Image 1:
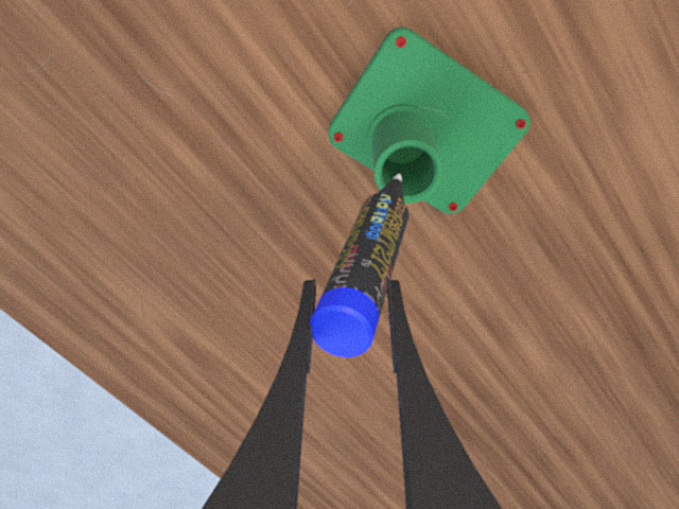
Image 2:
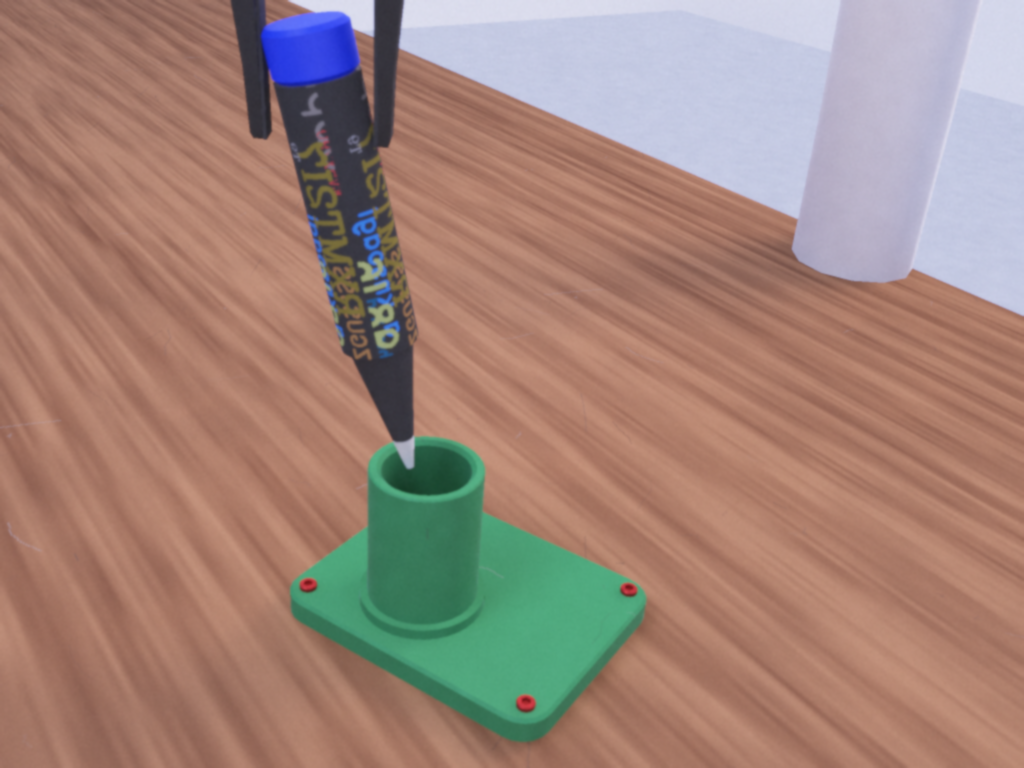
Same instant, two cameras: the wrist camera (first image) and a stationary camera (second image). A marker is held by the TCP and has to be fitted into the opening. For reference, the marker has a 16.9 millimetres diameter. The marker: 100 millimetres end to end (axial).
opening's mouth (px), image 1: [408, 173]
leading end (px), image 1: [399, 175]
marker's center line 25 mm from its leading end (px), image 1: [388, 203]
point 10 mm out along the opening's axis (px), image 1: [411, 183]
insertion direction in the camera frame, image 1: [0.00, -0.53, 0.85]
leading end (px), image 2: [409, 466]
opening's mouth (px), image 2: [426, 466]
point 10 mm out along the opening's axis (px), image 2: [428, 429]
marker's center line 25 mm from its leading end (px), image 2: [387, 372]
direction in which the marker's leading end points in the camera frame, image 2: [0.15, 0.86, 0.49]
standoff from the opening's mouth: 0.3 mm
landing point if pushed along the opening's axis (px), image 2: [409, 467]
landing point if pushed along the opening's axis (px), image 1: [399, 175]
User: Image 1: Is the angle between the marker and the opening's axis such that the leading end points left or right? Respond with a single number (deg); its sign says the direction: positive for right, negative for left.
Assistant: 12
